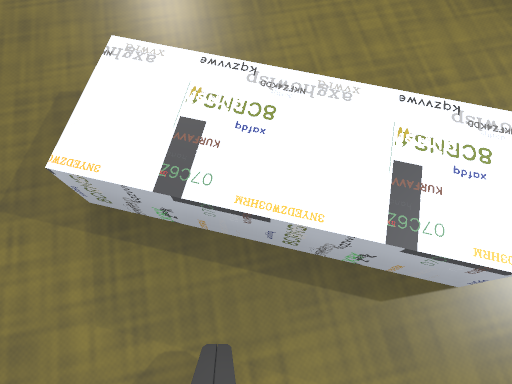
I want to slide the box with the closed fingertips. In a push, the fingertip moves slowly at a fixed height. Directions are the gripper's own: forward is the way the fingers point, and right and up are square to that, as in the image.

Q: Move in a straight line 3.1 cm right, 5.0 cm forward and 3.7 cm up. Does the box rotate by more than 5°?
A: Yes.

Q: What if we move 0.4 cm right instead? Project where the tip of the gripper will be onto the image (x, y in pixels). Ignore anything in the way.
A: (231, 348)
